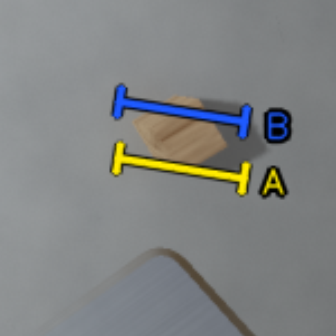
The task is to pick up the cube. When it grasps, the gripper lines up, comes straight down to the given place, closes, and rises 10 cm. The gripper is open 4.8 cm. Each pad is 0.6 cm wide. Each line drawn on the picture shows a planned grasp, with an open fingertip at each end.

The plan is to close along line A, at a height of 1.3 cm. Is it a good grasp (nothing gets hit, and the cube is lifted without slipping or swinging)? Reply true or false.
false
